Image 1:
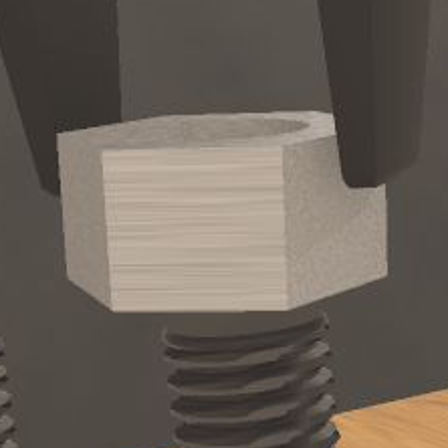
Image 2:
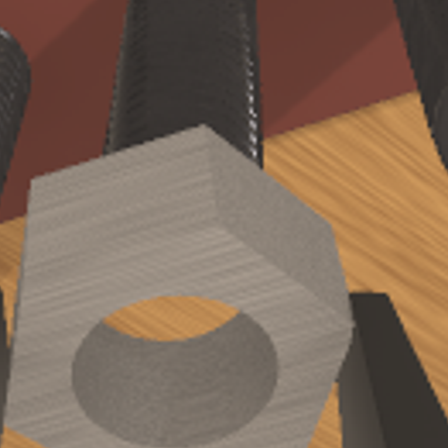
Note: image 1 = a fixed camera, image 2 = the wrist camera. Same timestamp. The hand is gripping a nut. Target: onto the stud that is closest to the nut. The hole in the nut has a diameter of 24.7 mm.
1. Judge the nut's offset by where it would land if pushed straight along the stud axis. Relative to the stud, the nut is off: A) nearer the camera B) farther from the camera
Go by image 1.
A

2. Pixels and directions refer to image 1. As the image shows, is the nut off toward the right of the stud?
No

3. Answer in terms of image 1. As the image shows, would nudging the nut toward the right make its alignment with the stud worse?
No

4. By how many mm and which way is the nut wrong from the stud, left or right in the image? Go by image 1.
2 mm left

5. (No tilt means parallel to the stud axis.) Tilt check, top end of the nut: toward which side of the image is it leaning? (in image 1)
Right

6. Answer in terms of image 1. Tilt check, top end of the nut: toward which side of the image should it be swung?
Left

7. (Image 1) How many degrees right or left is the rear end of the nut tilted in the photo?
4° right.

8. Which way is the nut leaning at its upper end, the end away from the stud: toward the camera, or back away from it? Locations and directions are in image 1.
Toward the camera
